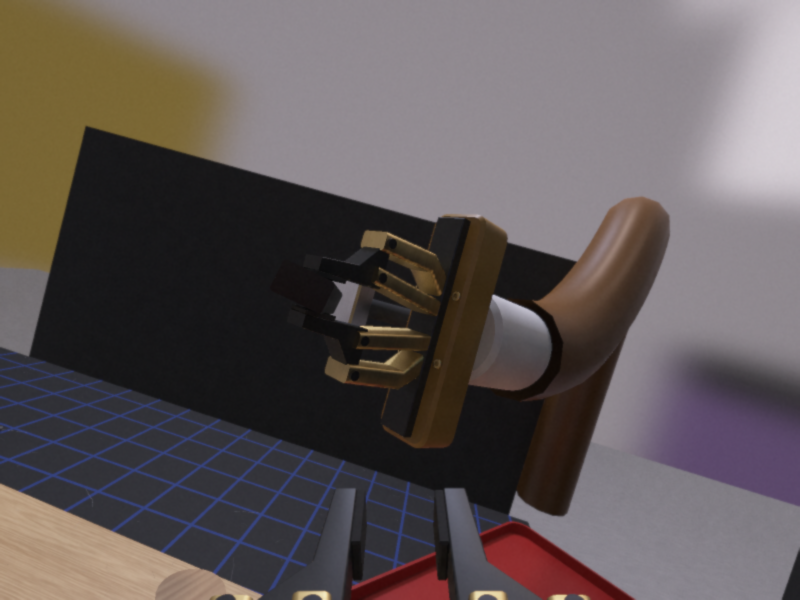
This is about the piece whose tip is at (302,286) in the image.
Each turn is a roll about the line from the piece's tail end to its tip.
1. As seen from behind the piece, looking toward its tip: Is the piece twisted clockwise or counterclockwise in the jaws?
counterclockwise
